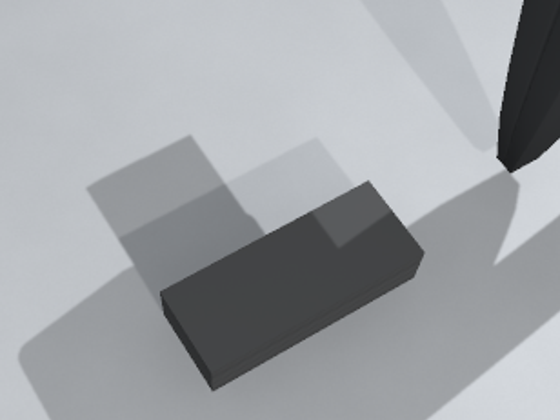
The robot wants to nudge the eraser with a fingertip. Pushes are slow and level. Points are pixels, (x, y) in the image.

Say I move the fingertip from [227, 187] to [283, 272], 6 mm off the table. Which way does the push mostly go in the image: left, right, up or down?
down

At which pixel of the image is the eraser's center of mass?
[291, 284]

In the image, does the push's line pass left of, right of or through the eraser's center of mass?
Through it

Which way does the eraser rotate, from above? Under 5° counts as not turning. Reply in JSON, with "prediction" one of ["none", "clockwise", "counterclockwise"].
{"prediction": "none"}
